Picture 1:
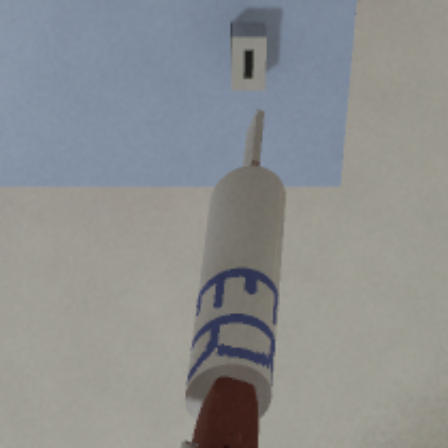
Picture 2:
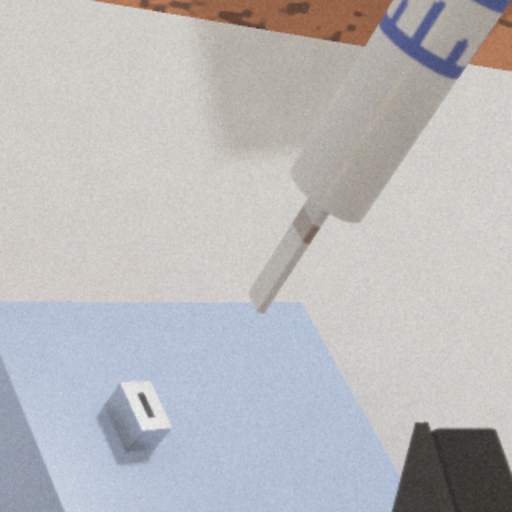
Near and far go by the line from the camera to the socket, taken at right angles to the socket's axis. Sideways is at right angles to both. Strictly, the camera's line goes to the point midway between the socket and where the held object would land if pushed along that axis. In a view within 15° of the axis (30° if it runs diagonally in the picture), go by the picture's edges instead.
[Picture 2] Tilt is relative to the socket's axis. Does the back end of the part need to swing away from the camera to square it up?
No

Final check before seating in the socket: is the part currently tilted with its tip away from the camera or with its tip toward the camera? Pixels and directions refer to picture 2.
It is tilted with its tip 10° toward the camera.

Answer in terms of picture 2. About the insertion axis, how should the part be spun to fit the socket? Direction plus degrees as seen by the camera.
CCW 19°

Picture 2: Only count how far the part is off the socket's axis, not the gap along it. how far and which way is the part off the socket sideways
2.8 mm right

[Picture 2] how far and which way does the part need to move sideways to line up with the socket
2.8 mm left

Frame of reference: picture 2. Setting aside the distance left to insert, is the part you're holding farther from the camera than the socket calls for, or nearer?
Nearer
